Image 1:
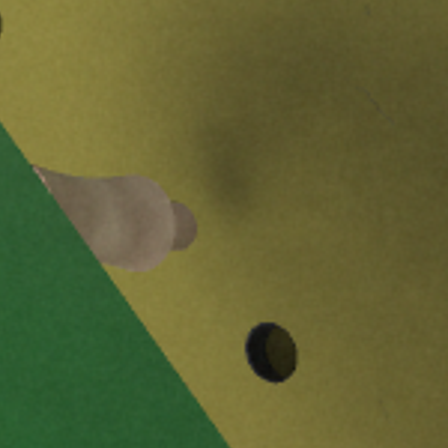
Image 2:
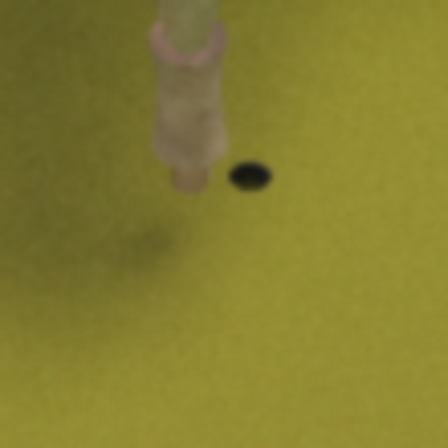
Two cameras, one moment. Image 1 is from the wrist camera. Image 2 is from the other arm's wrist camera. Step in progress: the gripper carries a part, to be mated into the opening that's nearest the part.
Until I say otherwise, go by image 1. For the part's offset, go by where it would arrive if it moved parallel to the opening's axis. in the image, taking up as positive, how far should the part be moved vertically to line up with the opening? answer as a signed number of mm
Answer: -9.2 mm
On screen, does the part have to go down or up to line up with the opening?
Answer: Down
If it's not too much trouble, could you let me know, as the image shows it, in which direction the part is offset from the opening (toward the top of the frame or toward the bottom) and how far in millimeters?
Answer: Toward the top of the frame, 9.2 mm
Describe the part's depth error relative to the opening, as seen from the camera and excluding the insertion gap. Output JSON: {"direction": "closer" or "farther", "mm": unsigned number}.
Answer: {"direction": "farther", "mm": 2.8}
